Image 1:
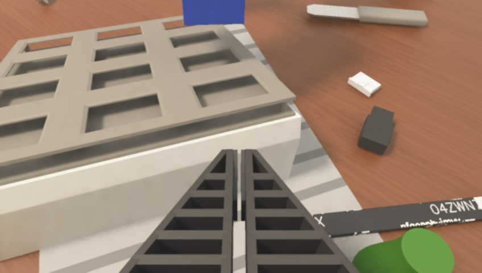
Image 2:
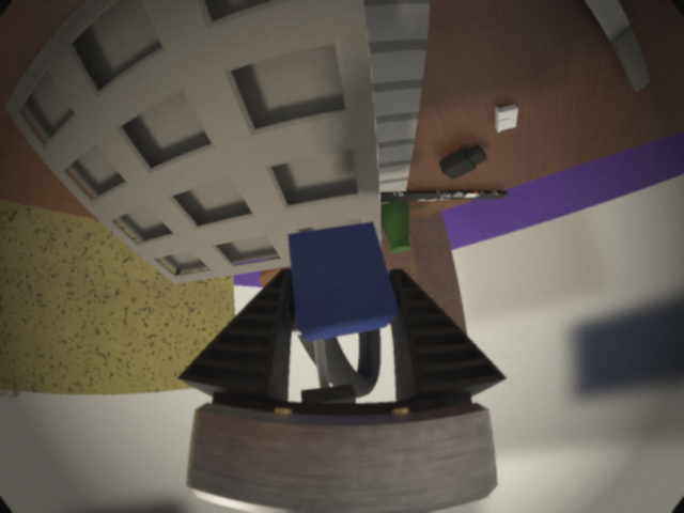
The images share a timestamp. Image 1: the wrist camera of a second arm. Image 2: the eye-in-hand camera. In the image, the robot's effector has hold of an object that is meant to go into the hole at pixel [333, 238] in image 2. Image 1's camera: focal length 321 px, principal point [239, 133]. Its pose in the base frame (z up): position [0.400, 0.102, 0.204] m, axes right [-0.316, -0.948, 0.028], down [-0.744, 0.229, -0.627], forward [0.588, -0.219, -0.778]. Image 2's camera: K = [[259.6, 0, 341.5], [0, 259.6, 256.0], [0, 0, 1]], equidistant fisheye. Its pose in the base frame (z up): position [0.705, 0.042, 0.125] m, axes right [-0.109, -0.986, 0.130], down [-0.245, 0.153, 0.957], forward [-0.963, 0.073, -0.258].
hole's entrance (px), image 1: [228, 87]
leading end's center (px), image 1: [212, 17]
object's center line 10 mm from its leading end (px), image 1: [212, 1]
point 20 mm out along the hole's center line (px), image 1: [226, 57]
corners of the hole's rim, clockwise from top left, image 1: [191, 84], [251, 72], [269, 91], [202, 106]
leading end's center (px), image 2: [331, 243]
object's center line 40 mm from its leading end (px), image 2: [347, 325]
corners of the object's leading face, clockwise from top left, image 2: [287, 233], [373, 221], [367, 251], [296, 262]
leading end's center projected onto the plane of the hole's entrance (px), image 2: [327, 196]
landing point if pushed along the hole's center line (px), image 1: [217, 63]

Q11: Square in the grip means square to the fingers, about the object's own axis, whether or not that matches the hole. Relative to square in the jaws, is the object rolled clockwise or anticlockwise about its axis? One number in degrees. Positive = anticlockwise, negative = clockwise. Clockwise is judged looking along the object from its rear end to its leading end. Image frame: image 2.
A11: -1.0

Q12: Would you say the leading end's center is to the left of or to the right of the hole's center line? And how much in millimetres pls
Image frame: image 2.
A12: left, 1.5 mm

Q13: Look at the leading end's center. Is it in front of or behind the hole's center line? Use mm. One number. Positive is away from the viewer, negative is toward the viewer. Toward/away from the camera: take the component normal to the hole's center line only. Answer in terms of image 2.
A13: -40.6

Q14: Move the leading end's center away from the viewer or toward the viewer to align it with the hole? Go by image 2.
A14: away

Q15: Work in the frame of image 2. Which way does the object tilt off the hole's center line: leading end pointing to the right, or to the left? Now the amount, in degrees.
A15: left, 5.1°

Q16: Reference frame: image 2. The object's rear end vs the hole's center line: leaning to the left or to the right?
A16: right

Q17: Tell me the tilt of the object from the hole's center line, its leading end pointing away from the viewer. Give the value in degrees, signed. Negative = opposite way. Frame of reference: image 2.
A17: -4.2

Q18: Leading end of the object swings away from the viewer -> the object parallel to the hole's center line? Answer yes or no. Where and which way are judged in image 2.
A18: yes

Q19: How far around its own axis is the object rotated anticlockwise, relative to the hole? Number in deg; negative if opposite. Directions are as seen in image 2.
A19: -8.6

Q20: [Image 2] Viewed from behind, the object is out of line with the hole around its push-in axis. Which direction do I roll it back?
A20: Counterclockwise

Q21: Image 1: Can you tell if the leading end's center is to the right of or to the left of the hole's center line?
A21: left

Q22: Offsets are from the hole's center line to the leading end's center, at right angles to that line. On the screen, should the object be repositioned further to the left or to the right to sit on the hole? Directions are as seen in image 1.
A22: It should be repositioned further to the right.
